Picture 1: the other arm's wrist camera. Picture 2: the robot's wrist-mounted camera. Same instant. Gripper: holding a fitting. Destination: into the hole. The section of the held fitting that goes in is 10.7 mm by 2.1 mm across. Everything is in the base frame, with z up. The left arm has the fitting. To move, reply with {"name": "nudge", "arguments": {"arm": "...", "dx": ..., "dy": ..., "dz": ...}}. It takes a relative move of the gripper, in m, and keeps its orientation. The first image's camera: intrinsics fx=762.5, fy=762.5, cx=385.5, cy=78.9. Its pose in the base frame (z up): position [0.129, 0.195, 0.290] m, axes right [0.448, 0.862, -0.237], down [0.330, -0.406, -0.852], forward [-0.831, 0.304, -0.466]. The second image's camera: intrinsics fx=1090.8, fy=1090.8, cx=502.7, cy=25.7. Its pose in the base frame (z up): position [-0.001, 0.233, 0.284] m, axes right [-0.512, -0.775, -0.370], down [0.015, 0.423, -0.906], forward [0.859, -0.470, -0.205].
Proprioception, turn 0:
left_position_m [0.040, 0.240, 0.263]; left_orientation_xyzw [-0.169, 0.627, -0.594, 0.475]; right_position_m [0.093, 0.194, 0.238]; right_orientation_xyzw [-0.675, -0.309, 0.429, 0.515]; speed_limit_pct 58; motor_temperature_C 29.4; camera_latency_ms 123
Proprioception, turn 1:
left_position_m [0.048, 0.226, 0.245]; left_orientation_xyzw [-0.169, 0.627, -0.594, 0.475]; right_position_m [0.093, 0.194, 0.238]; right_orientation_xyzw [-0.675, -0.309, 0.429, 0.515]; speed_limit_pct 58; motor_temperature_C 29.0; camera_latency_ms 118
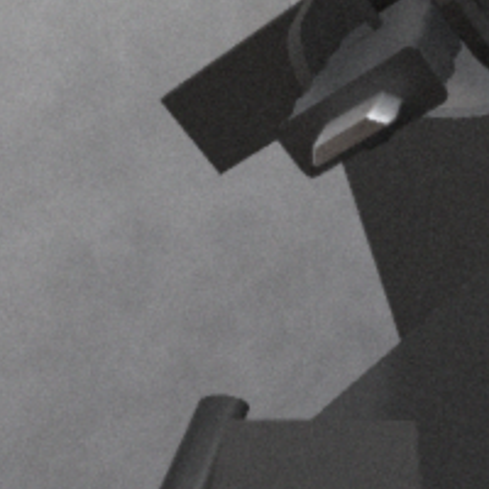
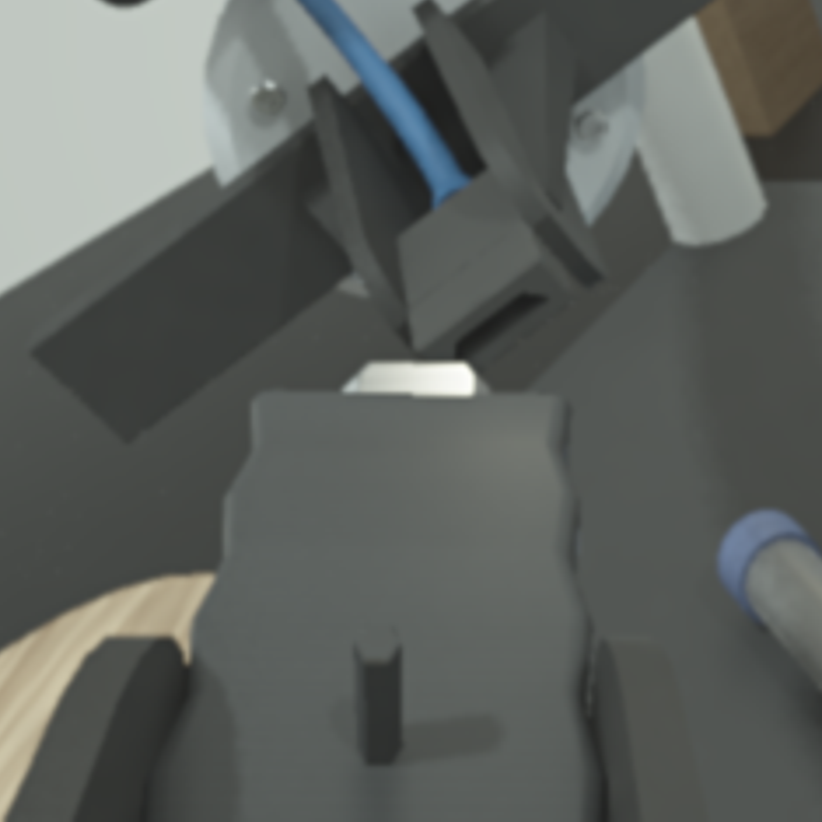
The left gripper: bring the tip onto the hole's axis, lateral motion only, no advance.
{"name": "nudge", "arguments": {"arm": "left", "dx": -0.001, "dy": -0.005, "dz": -0.014}}

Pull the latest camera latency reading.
118 ms
